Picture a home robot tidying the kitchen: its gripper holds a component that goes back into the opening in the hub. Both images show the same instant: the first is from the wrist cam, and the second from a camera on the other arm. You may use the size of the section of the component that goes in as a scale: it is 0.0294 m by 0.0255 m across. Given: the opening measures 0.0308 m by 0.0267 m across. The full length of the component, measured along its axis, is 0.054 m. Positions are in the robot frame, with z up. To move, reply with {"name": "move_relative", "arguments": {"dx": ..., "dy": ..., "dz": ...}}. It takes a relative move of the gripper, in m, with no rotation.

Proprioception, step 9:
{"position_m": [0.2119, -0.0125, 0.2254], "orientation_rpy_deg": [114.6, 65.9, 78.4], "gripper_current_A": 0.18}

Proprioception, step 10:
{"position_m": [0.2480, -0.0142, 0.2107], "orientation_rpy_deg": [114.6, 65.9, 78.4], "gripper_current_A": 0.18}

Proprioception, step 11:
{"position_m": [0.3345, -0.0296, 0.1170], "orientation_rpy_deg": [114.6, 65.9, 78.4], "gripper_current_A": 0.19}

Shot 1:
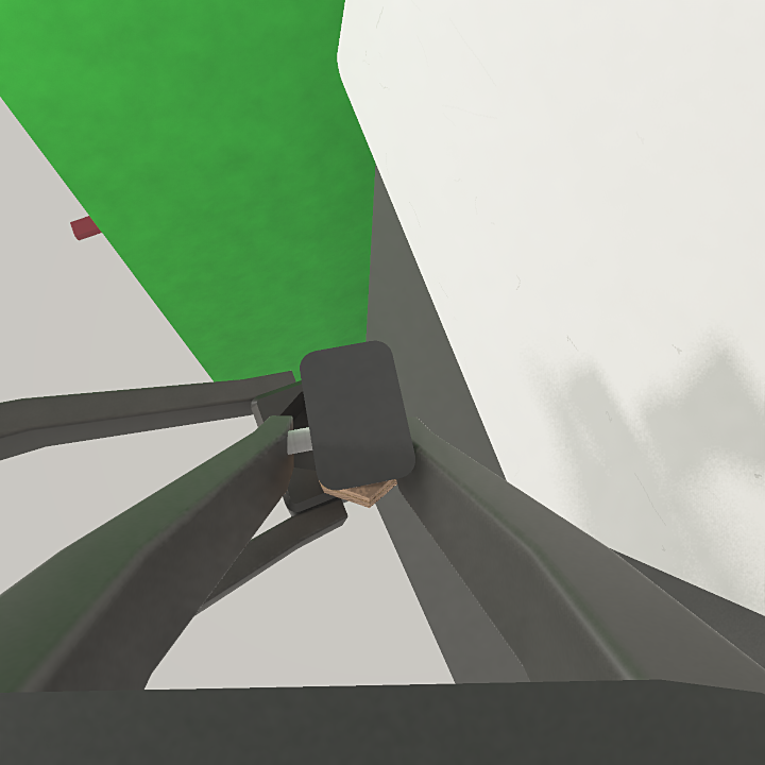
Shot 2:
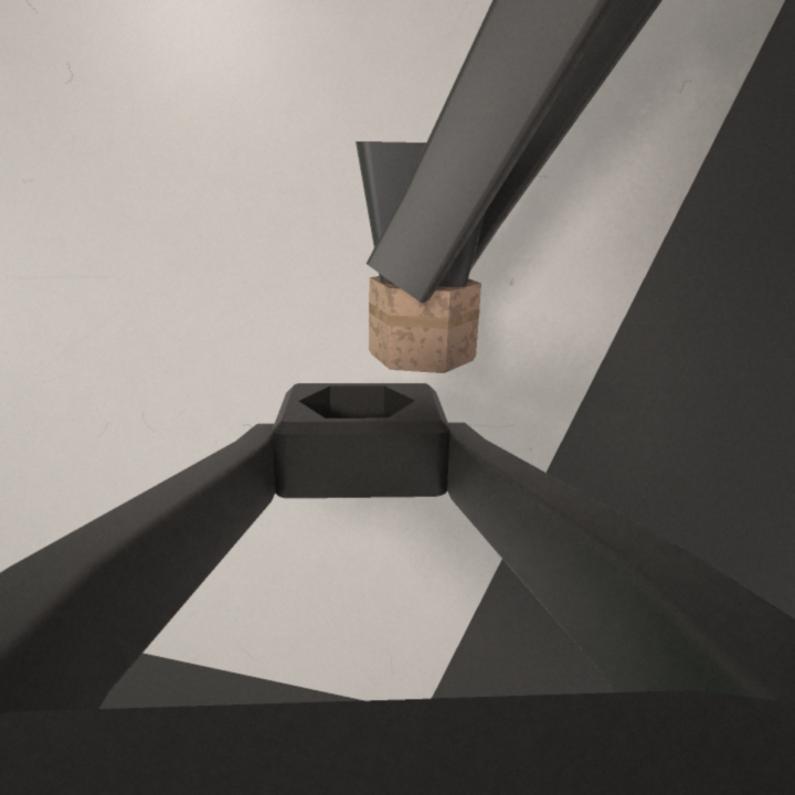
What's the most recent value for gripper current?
0.19 A
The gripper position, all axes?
[0.3345, -0.0296, 0.1170]
